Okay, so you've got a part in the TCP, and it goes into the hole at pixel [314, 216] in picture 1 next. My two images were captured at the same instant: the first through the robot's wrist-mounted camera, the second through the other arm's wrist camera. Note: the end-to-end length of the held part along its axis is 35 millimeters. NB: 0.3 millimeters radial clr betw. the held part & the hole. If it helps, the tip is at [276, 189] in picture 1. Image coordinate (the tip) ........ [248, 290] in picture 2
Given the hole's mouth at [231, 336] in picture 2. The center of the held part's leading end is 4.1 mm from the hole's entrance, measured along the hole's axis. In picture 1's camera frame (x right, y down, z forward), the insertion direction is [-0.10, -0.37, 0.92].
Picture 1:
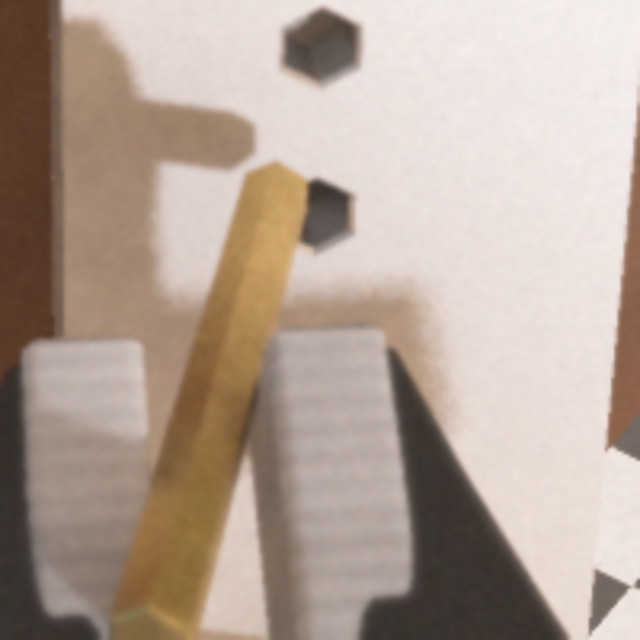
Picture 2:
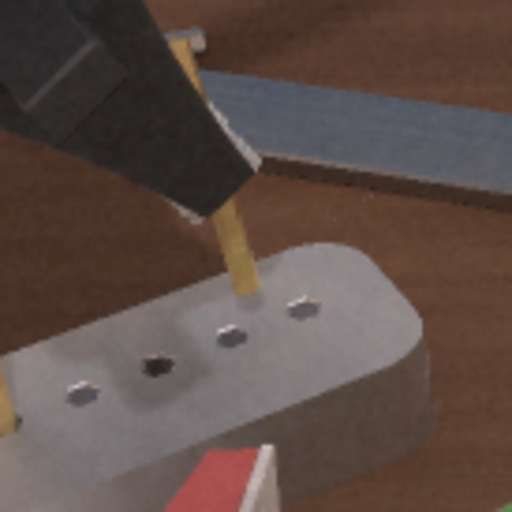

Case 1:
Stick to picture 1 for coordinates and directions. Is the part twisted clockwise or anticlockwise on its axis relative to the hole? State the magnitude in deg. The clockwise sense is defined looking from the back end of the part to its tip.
0°
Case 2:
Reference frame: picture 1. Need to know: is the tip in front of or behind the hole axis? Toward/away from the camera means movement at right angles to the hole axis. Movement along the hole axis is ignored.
In front
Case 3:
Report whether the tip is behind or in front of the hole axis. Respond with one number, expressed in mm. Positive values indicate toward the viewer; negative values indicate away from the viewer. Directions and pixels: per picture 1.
5.0
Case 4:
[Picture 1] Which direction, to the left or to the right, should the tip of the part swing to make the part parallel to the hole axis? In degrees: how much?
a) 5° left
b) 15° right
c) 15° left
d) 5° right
c
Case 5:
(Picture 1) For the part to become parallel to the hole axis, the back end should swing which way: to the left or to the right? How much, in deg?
Right, 15°
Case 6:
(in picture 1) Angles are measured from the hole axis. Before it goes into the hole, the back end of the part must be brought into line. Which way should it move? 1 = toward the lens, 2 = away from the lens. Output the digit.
2
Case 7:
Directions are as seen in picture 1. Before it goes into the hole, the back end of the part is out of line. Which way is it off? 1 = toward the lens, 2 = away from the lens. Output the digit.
1
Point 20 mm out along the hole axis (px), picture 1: [375, 440]
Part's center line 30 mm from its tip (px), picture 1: [173, 556]
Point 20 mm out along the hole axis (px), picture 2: [204, 215]
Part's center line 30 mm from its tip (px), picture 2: [186, 80]
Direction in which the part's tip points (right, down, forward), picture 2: [0.19, 0.88, 0.44]
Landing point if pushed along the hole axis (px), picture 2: [253, 314]
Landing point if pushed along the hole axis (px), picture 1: [266, 150]
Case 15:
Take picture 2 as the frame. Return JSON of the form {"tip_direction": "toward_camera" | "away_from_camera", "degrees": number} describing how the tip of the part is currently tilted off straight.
{"tip_direction": "toward_camera", "degrees": 15}
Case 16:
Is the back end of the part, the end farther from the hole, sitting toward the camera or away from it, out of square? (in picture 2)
Away from it
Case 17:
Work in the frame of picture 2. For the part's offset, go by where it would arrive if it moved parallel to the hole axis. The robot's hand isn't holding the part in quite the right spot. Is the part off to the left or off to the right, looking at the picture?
It's off to the right.
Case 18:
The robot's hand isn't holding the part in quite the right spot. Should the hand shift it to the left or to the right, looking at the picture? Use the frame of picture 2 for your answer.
It should shift it to the left.
